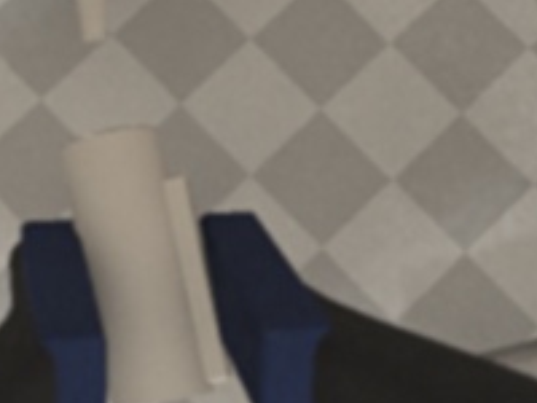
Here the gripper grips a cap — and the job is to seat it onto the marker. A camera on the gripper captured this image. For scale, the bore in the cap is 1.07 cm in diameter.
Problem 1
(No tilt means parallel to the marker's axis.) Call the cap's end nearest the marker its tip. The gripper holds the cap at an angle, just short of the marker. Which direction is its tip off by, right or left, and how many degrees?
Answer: Left, 8 degrees
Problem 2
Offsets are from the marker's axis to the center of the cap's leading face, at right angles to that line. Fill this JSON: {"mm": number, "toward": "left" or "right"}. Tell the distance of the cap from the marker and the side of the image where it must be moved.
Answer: {"mm": 0.9, "toward": "left"}
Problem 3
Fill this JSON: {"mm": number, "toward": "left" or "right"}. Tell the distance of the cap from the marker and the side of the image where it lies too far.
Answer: {"mm": 0.9, "toward": "right"}
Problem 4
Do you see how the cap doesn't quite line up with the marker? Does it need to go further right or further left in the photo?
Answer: It needs to go further left.
